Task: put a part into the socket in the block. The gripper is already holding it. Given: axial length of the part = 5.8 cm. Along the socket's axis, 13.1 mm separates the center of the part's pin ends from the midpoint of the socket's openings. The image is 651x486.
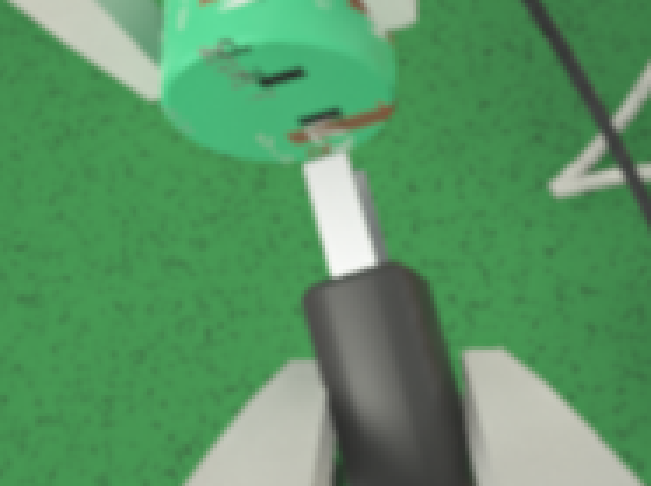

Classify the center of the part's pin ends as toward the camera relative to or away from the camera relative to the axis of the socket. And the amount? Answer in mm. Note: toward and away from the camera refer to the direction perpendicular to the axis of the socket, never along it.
Toward, 2 mm
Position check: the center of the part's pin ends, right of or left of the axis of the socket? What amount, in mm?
Right, 5 mm
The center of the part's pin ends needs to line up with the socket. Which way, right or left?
Left
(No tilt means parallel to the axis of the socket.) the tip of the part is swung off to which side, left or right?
left
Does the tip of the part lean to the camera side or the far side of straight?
It leans to the camera side, by 13°.
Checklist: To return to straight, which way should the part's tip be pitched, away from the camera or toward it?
The tip should be pitched 13° away from the camera.
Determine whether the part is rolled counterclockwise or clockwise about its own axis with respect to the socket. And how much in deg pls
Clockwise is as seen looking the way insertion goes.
Clockwise, 11°
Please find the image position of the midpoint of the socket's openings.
(301, 98)
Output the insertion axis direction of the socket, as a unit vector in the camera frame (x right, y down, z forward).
[-0.06, -0.89, 0.45]
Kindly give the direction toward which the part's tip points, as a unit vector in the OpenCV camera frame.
[-0.27, -0.94, 0.21]
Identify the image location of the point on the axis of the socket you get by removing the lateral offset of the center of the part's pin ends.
(302, 172)
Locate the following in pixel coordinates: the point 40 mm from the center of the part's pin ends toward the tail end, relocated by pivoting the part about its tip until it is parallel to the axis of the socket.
(343, 433)
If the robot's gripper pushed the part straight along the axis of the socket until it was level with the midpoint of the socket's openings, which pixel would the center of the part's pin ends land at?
(333, 91)
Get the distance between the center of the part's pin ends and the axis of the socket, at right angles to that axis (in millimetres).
5 mm
